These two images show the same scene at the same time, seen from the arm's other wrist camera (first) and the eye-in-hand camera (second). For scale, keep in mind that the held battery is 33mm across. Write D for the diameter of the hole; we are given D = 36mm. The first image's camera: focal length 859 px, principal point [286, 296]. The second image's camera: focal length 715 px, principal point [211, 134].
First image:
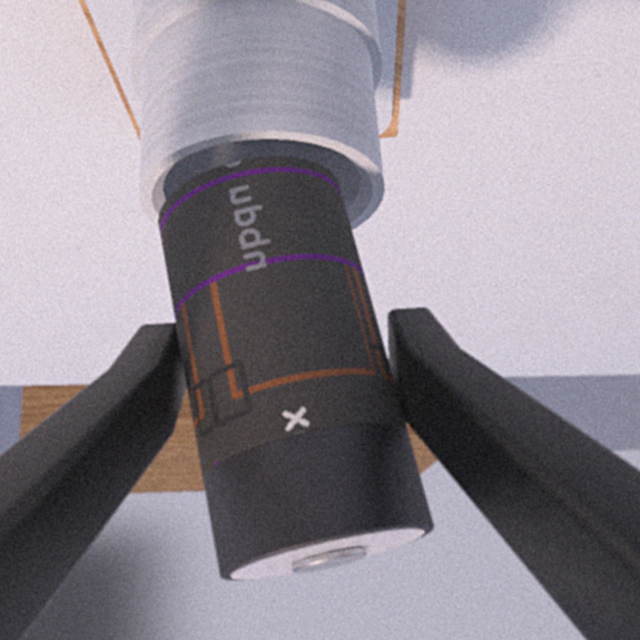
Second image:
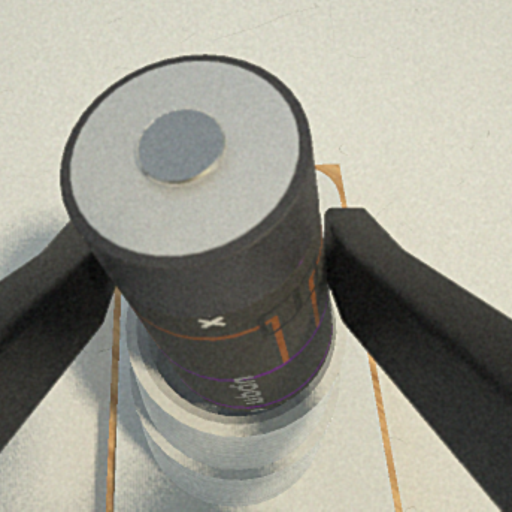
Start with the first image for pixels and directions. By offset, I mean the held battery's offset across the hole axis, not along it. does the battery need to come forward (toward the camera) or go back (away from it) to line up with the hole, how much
back, 1.8 mm

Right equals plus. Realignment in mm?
2.4 mm

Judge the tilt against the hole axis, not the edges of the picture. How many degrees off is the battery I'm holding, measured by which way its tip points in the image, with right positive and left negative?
-9°

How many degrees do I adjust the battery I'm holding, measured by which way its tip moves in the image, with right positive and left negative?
9°

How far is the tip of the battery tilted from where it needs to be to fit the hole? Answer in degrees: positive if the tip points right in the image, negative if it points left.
-9°
